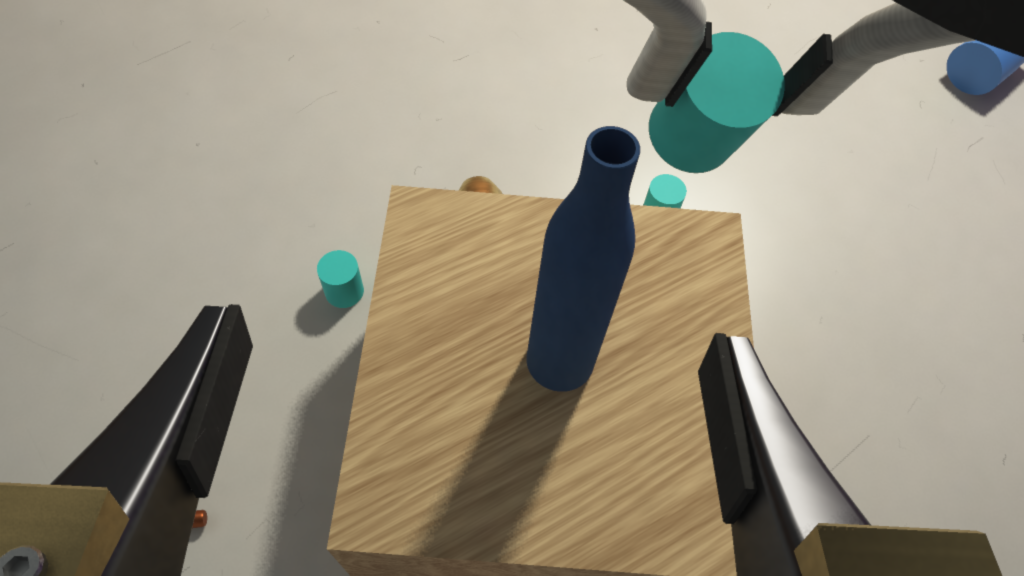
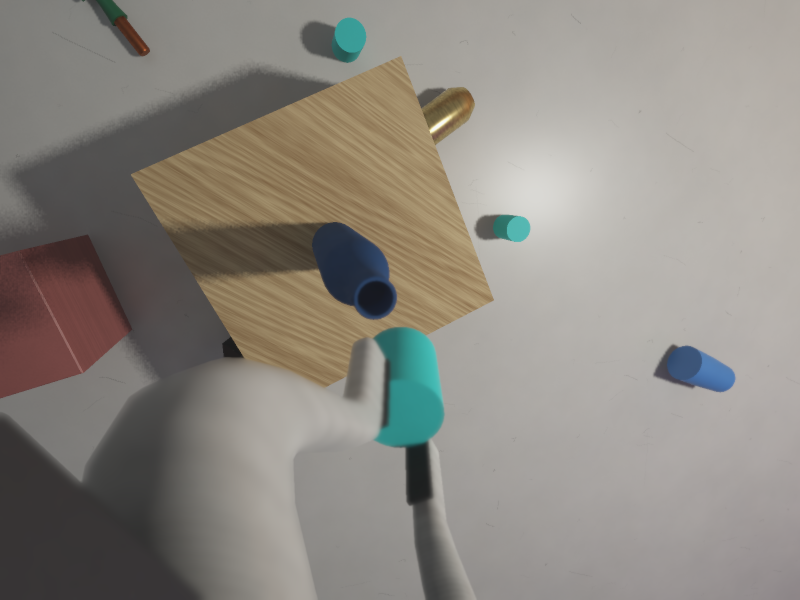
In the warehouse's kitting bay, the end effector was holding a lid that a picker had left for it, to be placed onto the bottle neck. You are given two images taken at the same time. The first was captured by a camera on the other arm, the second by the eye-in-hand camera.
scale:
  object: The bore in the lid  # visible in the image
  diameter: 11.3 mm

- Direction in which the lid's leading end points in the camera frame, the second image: [0.00, -0.43, 0.90]
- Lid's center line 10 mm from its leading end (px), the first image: (711,107)
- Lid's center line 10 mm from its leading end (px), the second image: (400,383)
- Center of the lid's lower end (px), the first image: (691,131)
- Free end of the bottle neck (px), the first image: (613,146)
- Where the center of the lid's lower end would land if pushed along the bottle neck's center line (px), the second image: (394,346)
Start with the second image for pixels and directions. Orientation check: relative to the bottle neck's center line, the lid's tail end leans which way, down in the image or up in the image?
Down
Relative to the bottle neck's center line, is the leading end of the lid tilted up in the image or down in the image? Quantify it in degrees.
11° up
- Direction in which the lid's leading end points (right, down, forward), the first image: [-0.11, 0.21, 0.97]
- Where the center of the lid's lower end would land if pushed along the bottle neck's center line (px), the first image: (682,156)
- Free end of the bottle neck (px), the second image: (375,298)
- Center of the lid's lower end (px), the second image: (400,357)
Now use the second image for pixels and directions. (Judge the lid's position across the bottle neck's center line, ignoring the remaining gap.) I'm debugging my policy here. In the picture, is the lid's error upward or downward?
Downward
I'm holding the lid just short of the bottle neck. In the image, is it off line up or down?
down
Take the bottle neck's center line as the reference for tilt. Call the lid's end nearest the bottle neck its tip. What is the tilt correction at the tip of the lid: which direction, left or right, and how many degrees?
Left, 13°
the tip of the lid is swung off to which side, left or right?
right
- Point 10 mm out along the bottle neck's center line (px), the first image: (622,109)
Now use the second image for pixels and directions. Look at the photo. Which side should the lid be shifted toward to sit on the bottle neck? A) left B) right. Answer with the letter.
A
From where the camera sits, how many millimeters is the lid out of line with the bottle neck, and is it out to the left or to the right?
4 mm, to the right
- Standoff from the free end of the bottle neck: 7 mm
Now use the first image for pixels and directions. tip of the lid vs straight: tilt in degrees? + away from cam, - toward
+15°
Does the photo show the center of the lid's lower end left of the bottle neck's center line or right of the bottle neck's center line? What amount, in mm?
13 mm right
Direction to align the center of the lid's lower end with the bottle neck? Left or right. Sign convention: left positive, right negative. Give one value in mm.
13
